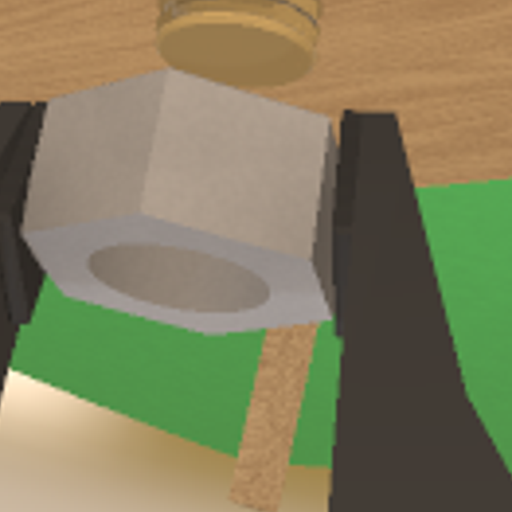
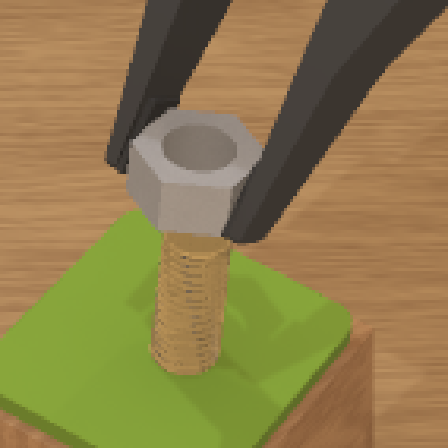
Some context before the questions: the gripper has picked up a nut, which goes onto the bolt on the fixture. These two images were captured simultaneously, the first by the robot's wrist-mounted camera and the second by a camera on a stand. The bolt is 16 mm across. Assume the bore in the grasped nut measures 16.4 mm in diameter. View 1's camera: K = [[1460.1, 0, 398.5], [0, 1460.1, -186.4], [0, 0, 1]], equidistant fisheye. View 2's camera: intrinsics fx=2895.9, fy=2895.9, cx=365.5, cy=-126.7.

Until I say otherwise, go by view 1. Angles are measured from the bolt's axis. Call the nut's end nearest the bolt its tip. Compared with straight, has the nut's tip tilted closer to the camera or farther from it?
Farther from the camera.

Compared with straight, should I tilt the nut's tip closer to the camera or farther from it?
Closer to the camera.

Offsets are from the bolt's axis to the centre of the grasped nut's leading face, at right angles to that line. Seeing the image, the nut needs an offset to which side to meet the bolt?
The right

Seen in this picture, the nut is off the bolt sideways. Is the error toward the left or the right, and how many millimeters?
Toward the left, 2.1 mm

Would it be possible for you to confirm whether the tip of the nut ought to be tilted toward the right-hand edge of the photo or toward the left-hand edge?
It ought to be tilted toward the left-hand edge.

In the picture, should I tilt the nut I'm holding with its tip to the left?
Yes

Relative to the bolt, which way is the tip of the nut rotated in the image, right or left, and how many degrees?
Right, 3 degrees
